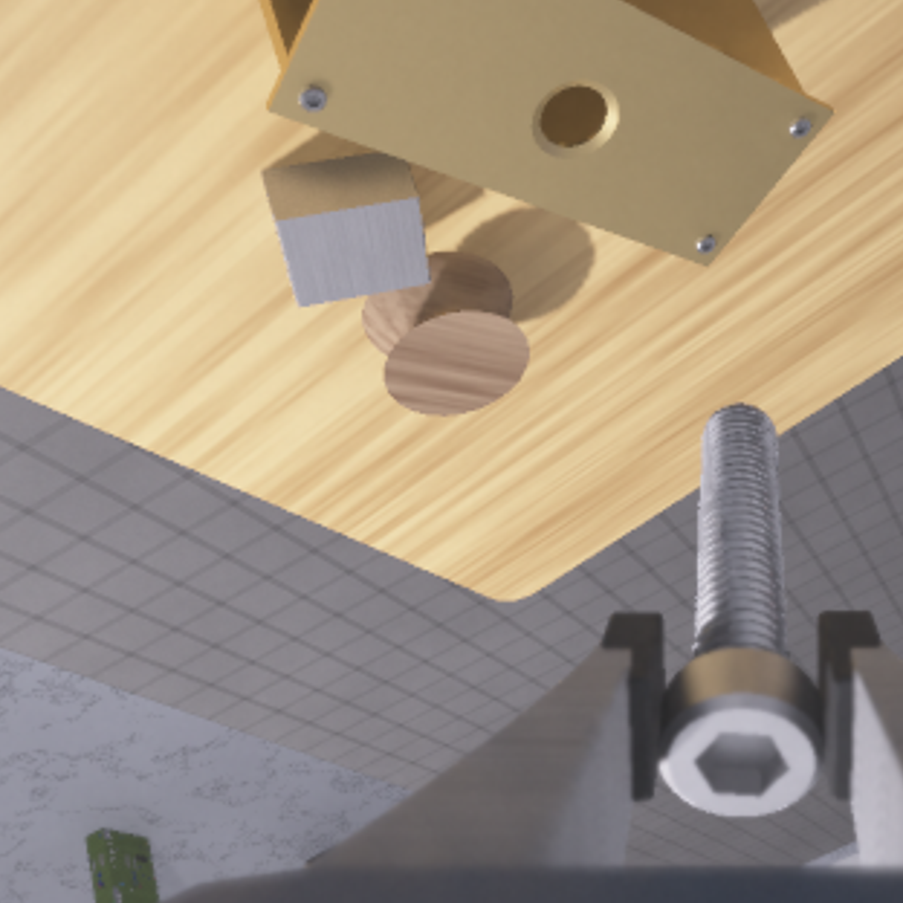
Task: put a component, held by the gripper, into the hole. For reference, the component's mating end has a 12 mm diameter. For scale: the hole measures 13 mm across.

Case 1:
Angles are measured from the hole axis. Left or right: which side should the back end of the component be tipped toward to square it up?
Right
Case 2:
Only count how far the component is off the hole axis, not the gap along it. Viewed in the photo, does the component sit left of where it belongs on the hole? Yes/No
No
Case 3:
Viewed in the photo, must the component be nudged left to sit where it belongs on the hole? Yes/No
Yes
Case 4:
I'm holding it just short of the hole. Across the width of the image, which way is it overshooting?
To the right.
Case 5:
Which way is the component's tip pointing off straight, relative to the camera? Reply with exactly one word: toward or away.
away
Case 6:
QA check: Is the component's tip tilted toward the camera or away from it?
The tip is tilted 32° away from the camera.
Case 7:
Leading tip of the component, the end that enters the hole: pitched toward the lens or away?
Away
